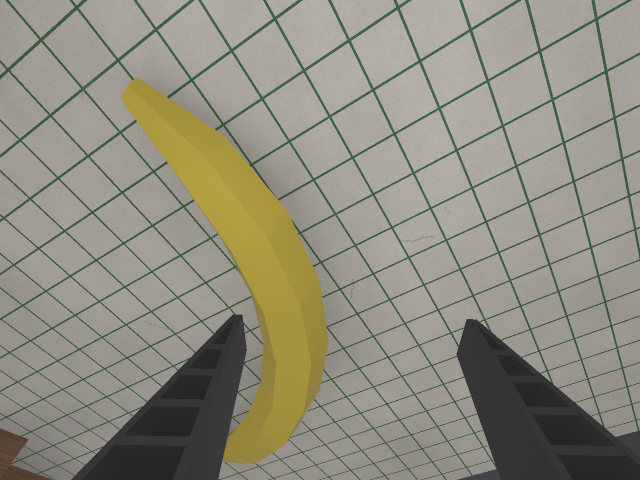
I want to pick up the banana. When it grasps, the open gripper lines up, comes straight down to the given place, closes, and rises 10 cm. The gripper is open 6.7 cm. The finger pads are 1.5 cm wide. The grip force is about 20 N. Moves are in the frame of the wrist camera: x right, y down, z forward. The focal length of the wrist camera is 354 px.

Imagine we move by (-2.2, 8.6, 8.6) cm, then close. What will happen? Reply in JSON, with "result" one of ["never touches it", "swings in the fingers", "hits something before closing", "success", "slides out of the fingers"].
{"result": "hits something before closing"}

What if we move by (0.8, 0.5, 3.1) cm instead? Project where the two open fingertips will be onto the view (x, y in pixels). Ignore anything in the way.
(280, 326) and (449, 329)

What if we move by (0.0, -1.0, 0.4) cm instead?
(247, 300) and (456, 304)
